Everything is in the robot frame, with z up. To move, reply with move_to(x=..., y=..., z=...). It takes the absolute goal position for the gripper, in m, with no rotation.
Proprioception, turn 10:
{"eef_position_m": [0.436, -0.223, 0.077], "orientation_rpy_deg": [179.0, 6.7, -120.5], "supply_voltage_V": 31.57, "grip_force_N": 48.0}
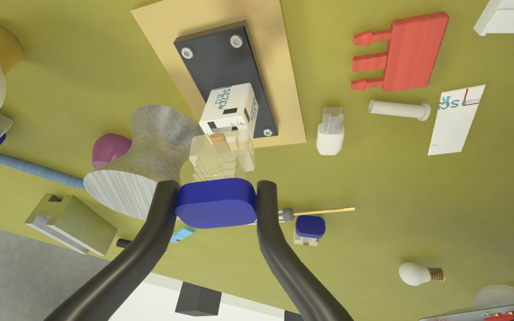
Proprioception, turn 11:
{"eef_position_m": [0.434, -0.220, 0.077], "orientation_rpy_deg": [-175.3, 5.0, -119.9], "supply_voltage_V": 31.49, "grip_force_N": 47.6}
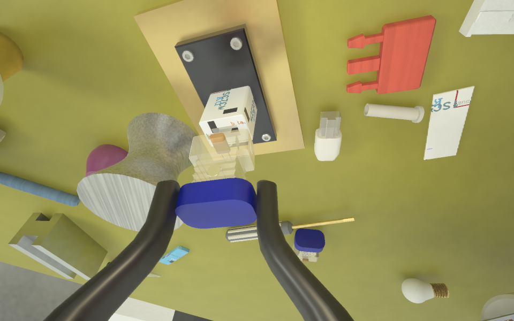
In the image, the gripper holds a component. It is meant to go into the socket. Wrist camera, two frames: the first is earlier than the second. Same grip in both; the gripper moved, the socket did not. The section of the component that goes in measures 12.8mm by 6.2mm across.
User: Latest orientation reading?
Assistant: [-175.3, 5.0, -119.9]

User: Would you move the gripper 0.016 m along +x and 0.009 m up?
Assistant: move_to(x=0.450, y=-0.220, z=0.086)

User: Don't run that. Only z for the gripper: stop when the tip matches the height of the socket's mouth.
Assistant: move_to(x=0.434, y=-0.220, z=0.077)
